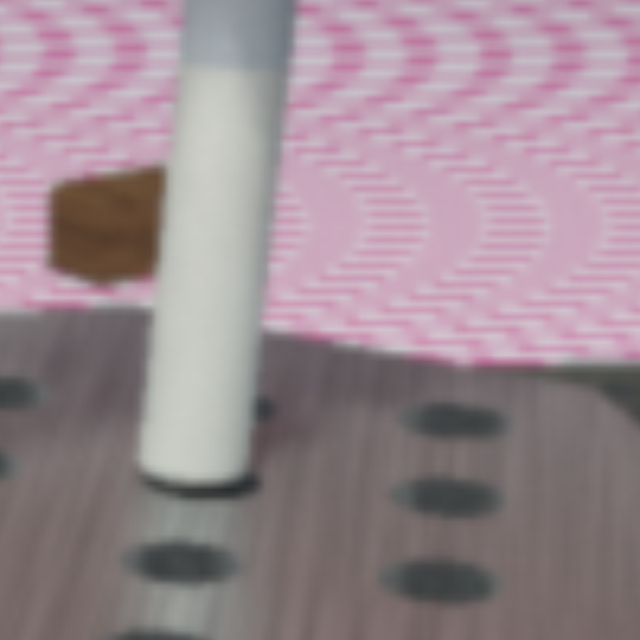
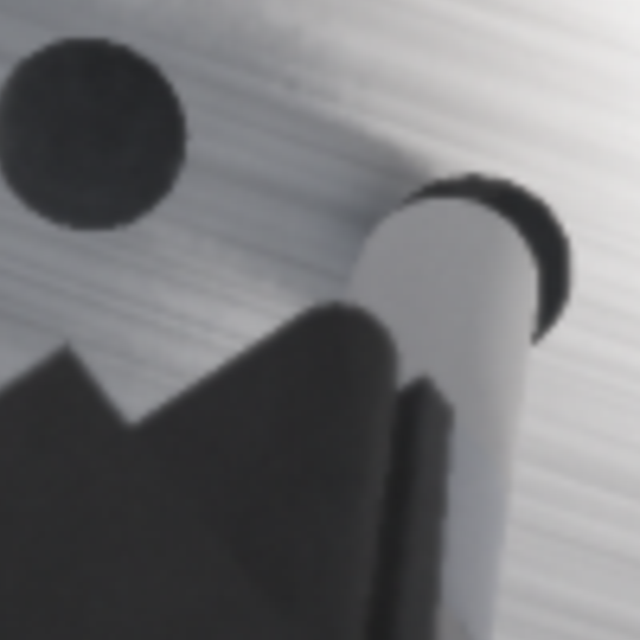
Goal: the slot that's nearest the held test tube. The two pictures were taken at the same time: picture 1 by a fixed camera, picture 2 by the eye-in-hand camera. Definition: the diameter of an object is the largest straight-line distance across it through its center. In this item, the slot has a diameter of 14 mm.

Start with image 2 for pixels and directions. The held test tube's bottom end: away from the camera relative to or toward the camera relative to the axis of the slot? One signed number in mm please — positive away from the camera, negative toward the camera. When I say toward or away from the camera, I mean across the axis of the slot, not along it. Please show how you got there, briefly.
Image 2: tip at (446, 283), slot at (474, 269)
Image 1: tip at (191, 471), slot at (203, 481)
Let g be the gap along the axis, d the offset away from image 2's camera, and s the offset to the right in image 2
s ≈ -1.8 mm
In image 2 it looks 1.1 mm out along the axis: 0.29 g + 0.96 d + 0.01 s = 1.1
In image 1 it looks 1.0 mm out along the axis: 0.94 g - 0.06 d - 0.32 s = 1.0
Solving: g = 0.5 mm, d = 1.0 mm
=> 1.0
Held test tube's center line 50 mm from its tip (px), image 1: (235, 57)
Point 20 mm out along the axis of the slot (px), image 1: (213, 320)
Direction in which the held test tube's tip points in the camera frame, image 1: [-0.03, 0.93, 0.36]
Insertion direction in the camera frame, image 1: [0.02, 0.92, 0.40]
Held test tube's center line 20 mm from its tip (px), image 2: (426, 361)
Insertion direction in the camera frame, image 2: [-0.04, -0.25, 0.97]
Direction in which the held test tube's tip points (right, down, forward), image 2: [-0.01, -0.19, 0.98]
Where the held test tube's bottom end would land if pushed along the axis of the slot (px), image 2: (447, 281)
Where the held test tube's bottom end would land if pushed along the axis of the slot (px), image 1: (191, 476)
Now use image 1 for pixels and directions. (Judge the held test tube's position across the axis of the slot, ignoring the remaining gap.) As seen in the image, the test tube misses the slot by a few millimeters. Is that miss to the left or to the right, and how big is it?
To the left, 1.4 mm
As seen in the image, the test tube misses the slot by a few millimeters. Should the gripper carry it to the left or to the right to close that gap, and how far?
To the right, 1.4 mm
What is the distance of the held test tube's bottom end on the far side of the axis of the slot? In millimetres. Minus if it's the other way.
1.6
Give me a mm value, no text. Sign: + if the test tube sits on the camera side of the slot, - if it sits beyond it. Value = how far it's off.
-1.6
